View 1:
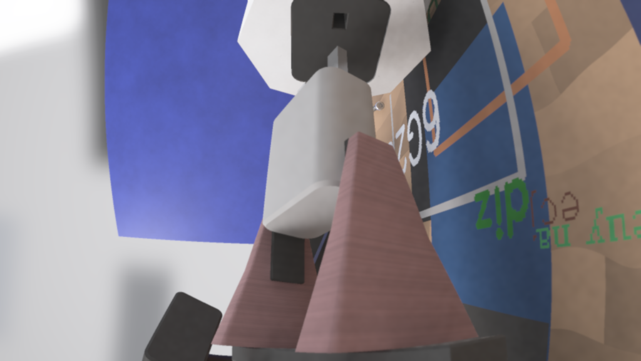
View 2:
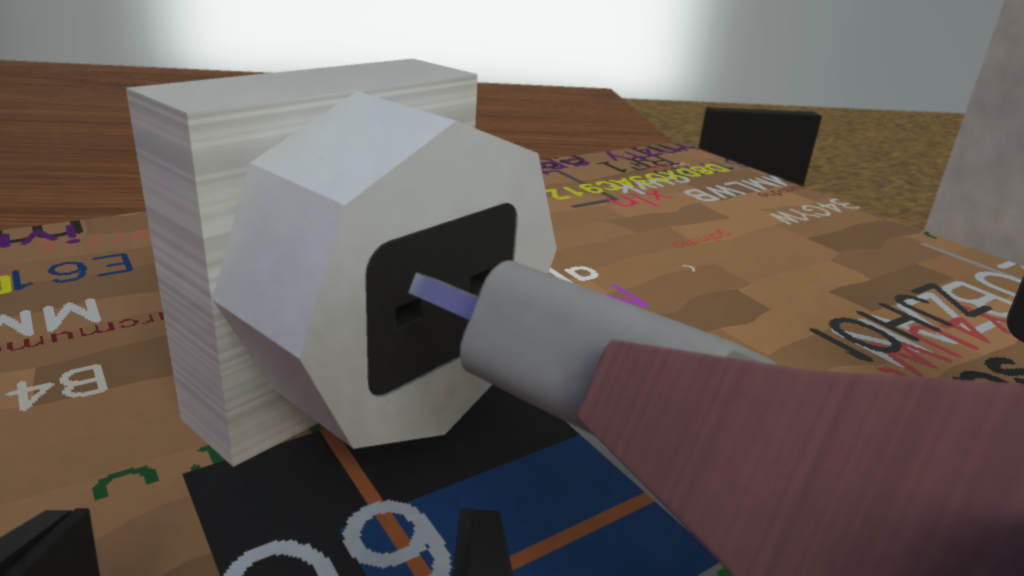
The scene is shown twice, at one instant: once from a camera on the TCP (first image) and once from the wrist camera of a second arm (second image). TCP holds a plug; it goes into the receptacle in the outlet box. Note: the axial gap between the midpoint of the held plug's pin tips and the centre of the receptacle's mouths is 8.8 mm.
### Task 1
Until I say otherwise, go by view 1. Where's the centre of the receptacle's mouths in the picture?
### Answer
(337, 43)
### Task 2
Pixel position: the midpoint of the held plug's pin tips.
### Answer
(320, 70)
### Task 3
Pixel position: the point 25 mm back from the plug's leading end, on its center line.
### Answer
(319, 120)
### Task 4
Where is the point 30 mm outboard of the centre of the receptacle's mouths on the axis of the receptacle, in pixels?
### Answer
(341, 100)
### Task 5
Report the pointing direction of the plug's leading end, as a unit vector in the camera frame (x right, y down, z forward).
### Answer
[0.02, -0.87, 0.49]
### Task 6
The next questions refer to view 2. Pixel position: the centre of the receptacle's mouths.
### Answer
(447, 296)
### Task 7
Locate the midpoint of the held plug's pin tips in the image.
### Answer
(455, 295)
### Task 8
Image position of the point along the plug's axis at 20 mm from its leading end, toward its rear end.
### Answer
(533, 328)
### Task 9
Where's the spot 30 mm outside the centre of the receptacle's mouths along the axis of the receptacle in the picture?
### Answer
(554, 350)
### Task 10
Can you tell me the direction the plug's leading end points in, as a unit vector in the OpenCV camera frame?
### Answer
[-0.77, -0.31, 0.56]
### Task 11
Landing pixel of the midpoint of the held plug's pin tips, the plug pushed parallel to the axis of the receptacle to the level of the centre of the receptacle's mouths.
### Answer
(425, 280)
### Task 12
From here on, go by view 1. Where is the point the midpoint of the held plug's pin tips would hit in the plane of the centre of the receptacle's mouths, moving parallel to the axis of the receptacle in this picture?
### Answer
(320, 55)
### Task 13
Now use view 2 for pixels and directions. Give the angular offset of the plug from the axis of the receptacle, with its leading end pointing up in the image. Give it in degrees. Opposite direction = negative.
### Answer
-2
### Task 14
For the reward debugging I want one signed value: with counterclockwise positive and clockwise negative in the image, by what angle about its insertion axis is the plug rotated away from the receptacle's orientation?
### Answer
-30°
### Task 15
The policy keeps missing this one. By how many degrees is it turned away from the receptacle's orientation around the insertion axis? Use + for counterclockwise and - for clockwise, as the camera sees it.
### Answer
-30°
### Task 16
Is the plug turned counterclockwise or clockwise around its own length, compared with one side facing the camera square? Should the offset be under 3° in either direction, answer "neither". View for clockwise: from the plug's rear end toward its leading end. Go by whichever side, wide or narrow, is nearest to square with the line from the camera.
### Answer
Counterclockwise
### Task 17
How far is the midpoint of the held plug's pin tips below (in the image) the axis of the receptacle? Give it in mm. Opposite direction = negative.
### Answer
-1.0
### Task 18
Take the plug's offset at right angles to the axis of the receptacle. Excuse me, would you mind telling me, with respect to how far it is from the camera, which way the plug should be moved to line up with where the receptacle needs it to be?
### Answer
Farther from the camera
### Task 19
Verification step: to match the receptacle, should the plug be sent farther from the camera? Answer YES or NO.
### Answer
YES
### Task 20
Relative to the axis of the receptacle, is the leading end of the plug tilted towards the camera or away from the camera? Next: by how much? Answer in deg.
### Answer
0°
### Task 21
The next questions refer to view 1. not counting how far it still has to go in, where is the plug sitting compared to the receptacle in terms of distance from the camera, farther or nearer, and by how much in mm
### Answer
farther, 6.1 mm
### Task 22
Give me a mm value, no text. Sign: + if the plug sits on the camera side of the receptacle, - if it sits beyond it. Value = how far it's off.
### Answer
-6.1
